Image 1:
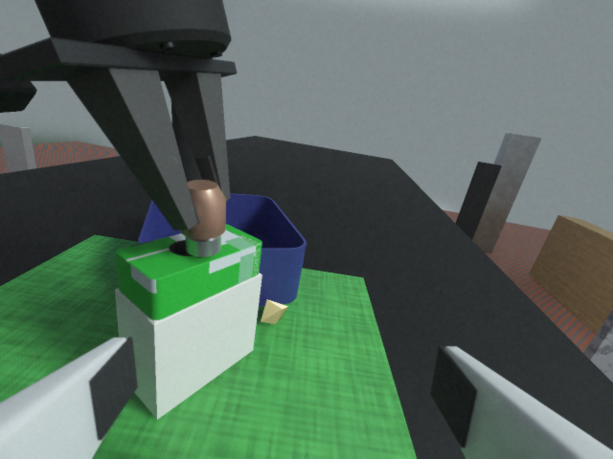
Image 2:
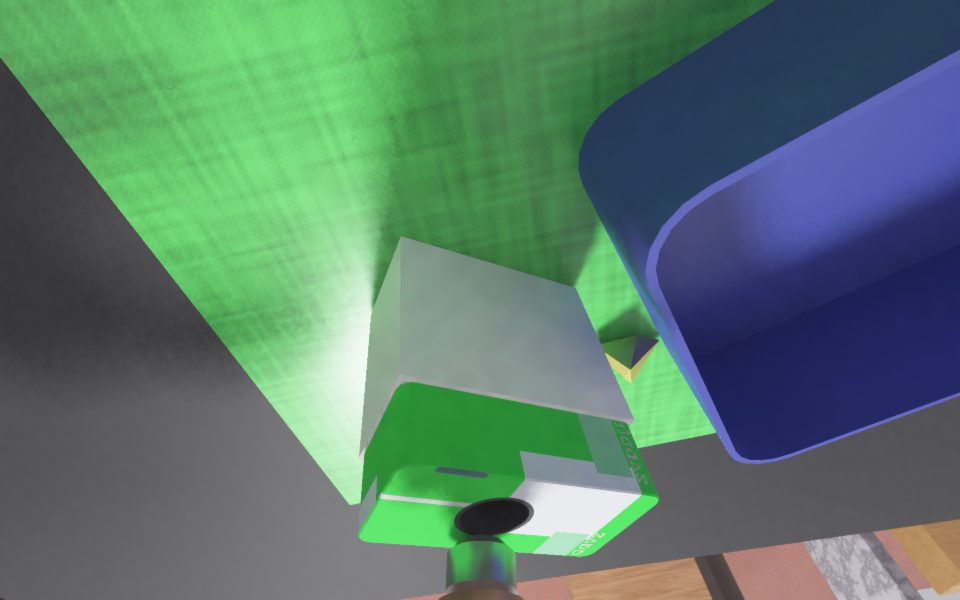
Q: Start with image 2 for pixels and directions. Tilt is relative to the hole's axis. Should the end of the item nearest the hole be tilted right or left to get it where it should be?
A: left
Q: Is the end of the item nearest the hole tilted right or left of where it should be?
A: right
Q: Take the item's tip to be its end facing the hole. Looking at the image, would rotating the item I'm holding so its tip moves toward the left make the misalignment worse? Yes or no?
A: No
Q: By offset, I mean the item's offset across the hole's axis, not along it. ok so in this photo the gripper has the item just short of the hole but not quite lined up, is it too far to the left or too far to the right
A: too far to the left
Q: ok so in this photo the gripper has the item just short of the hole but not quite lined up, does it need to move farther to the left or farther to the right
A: farther to the right
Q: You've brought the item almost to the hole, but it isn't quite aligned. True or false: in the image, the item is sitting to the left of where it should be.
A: True
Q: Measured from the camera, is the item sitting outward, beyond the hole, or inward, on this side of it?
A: Outward
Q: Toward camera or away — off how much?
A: 10.6 mm away from the camera.
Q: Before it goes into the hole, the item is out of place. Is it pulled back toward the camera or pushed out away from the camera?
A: Pushed out
